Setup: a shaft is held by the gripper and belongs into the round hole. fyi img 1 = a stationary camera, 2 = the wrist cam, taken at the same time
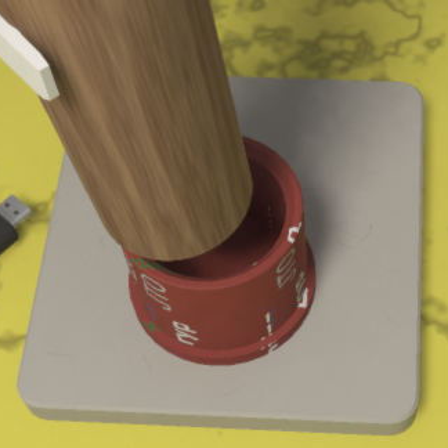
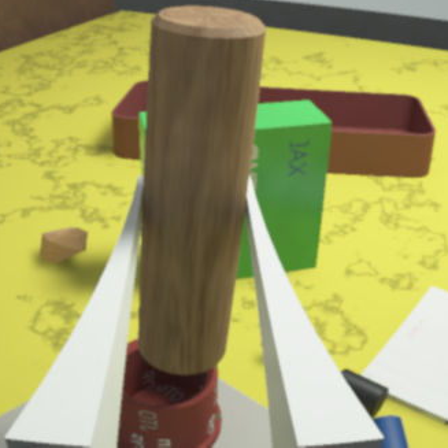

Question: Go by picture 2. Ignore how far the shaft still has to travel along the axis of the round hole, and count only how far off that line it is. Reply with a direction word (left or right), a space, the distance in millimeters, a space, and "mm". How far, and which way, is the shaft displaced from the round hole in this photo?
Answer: right 7.2 mm

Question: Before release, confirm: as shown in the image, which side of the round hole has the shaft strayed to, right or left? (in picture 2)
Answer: Right

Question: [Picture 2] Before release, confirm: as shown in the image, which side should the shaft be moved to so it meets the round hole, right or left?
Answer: Left

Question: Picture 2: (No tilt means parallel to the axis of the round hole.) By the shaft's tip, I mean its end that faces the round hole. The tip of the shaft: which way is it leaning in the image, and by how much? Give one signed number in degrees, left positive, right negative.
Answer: 4°

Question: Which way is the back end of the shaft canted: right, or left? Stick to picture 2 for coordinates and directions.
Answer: It's canted right.

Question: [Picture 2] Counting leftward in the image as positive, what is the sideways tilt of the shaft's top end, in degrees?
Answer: -4°
